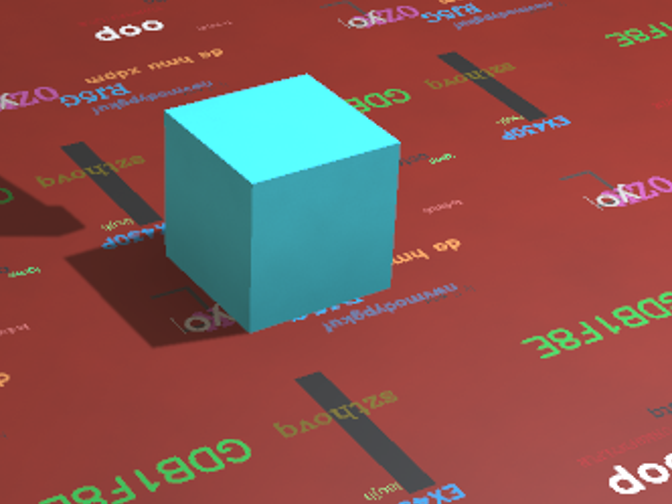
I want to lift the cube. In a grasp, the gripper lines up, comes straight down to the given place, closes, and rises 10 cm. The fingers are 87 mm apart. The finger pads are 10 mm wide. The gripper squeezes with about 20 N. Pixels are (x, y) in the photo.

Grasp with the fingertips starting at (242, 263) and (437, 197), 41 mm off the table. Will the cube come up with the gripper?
No
